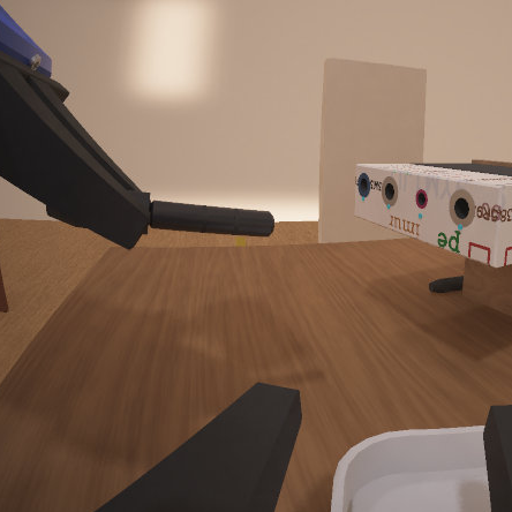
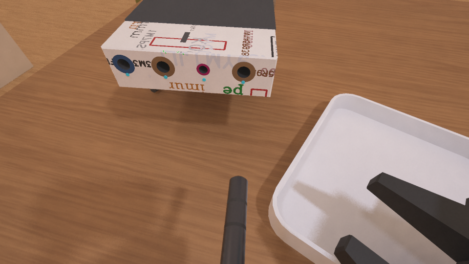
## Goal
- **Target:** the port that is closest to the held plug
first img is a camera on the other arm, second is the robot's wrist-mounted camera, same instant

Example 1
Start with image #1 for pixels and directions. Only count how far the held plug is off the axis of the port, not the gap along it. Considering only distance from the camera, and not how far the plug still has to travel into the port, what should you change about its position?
Move it farther from the camera
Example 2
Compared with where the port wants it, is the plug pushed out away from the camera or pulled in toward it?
Pulled in
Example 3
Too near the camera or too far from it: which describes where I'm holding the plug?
Too near the camera.
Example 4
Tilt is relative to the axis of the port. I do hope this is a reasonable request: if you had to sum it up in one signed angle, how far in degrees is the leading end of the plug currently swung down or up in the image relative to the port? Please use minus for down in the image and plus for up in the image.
-7°
